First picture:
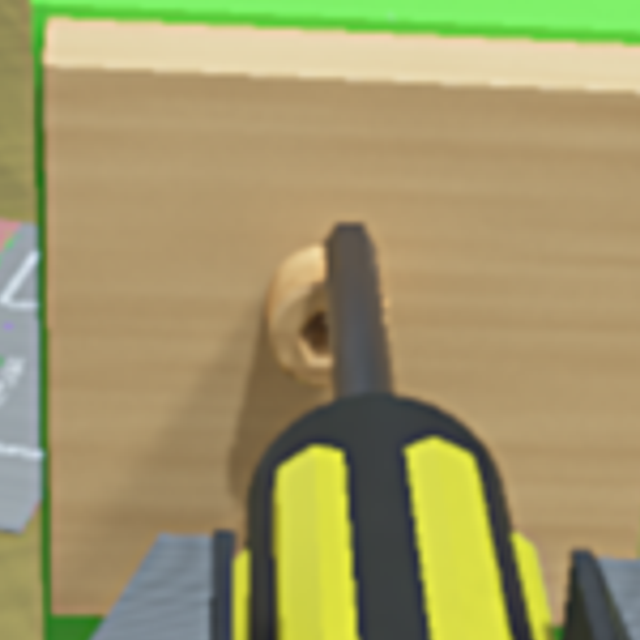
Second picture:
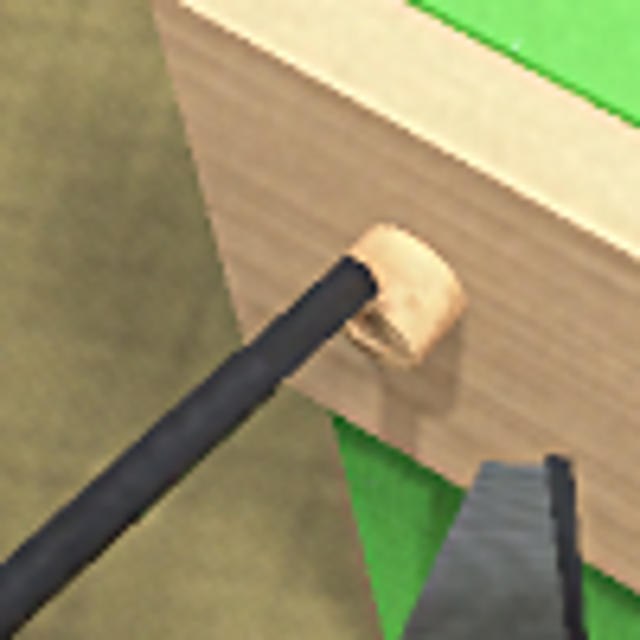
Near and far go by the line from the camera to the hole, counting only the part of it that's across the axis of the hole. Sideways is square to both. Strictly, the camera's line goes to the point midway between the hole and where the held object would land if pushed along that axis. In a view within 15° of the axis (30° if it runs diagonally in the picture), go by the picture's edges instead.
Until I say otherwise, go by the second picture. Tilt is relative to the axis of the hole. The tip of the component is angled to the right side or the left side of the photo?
It is angled to the right side.
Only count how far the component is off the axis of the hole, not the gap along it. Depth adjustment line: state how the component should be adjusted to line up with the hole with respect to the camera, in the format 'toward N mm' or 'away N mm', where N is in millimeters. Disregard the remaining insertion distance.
away 6.7 mm
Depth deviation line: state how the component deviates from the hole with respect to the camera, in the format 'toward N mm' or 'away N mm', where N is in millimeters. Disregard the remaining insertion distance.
toward 6.7 mm
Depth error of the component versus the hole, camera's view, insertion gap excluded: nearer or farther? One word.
nearer
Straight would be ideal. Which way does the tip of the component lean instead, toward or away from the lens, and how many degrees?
Away from the lens, 7°
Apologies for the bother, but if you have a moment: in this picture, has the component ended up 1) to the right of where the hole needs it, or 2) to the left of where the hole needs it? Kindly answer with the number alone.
2
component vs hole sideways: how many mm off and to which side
2.5 mm, left
